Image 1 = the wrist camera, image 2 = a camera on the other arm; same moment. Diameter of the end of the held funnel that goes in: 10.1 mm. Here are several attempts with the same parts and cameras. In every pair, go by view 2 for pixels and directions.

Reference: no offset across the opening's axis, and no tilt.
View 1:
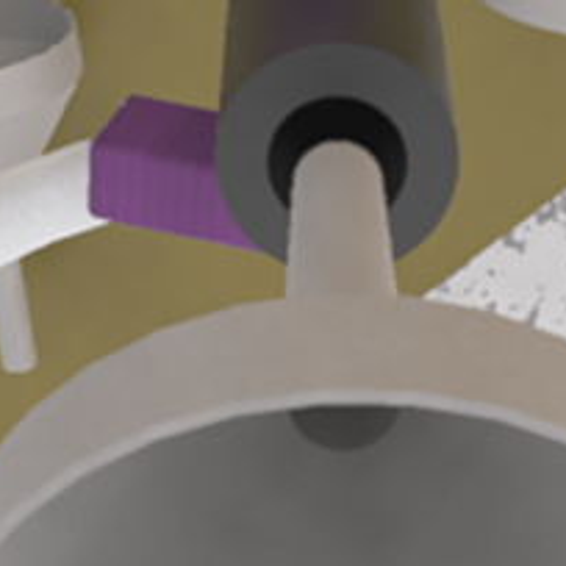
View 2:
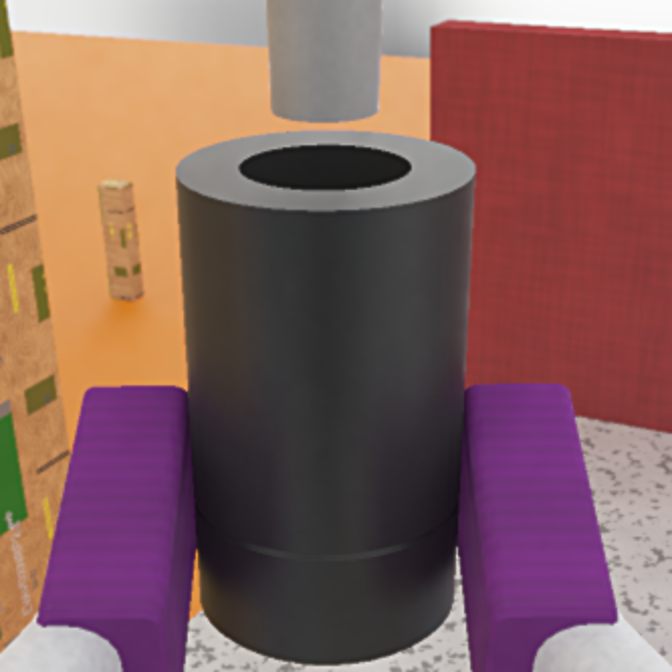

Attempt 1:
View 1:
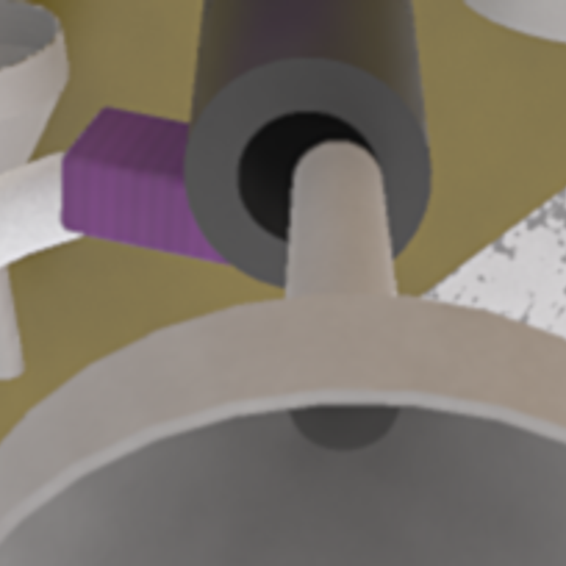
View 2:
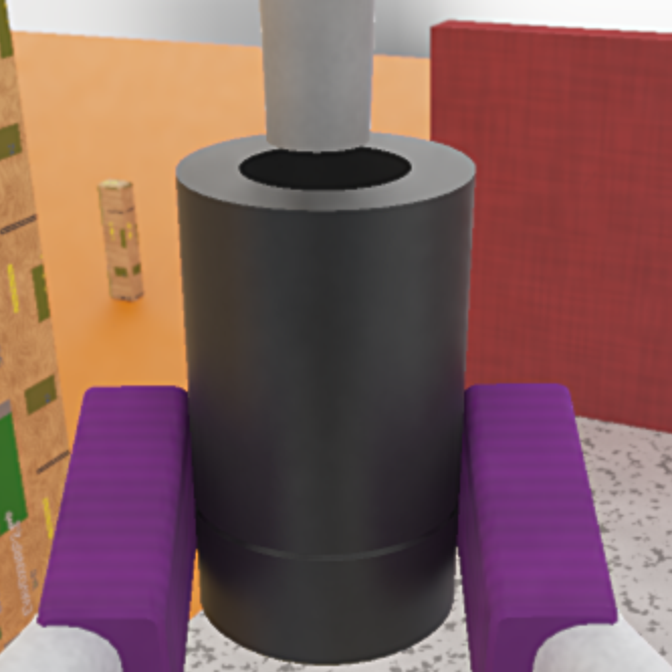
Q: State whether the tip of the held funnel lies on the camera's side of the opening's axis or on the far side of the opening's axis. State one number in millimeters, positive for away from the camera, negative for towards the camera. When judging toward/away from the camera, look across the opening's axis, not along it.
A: 2.7
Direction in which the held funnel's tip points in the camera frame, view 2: [0.01, 0.87, 0.49]

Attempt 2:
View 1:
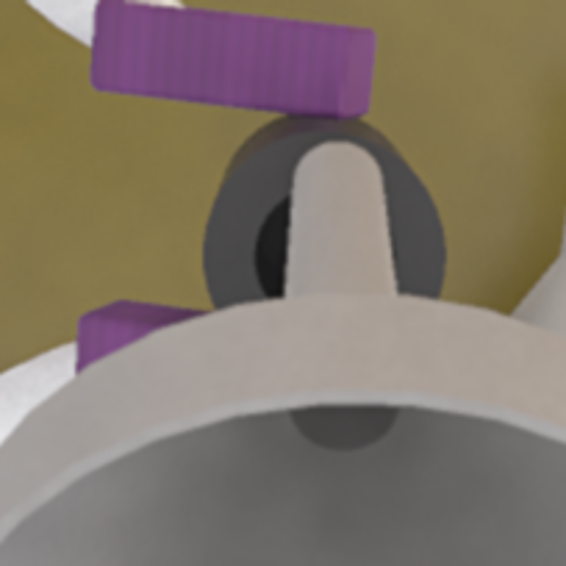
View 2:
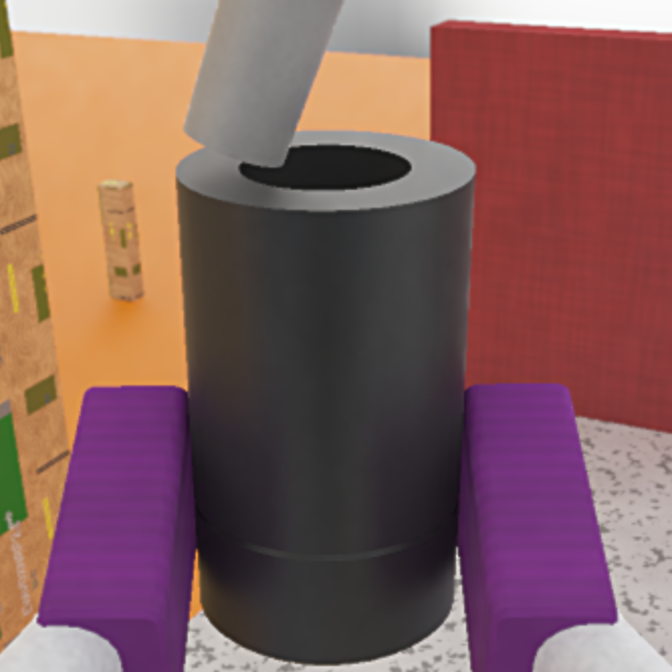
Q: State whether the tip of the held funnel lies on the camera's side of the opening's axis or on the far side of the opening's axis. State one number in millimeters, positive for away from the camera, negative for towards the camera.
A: 0.7
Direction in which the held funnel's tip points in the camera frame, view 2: [-0.34, 0.83, 0.44]

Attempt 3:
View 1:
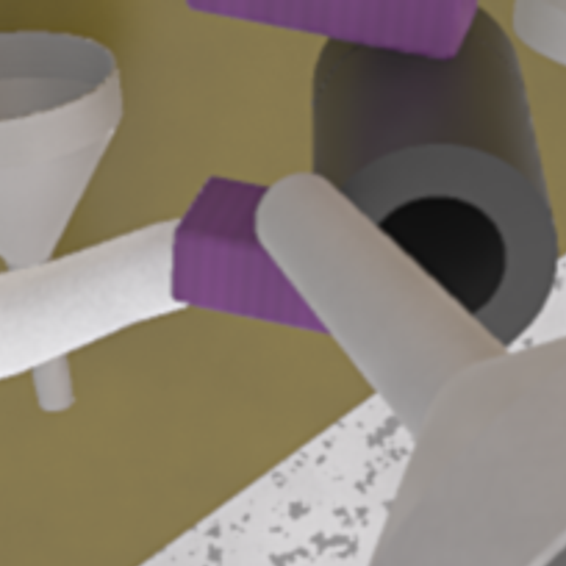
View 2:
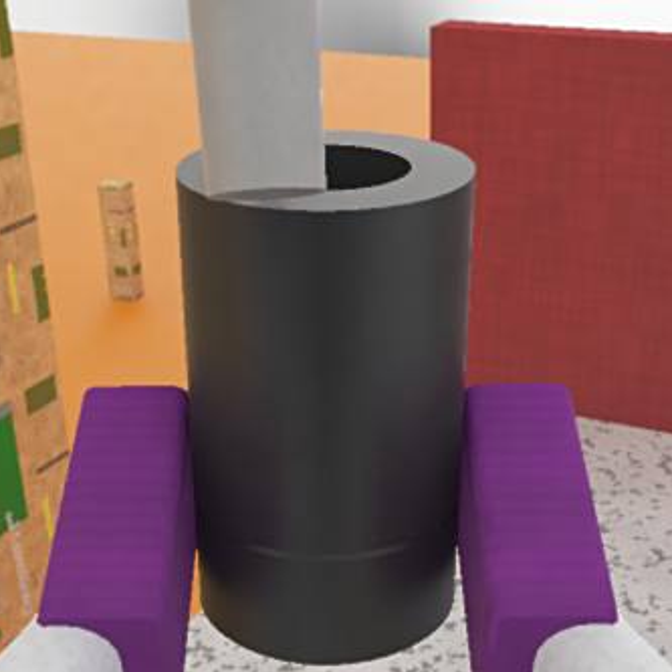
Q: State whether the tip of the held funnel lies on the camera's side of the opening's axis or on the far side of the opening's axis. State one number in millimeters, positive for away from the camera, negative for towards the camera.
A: -13.0
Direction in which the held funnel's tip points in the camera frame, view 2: [0.06, 0.99, 0.14]
